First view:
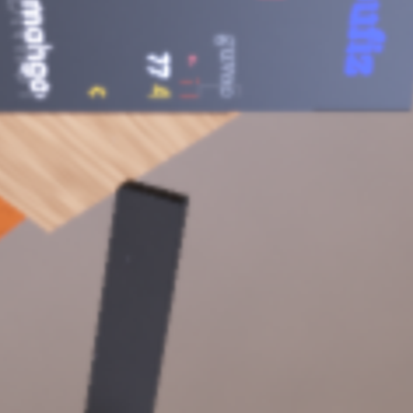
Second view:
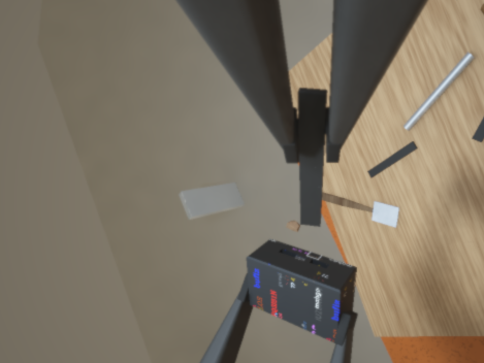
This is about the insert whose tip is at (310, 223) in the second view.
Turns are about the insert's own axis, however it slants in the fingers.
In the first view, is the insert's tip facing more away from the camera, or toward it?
Toward
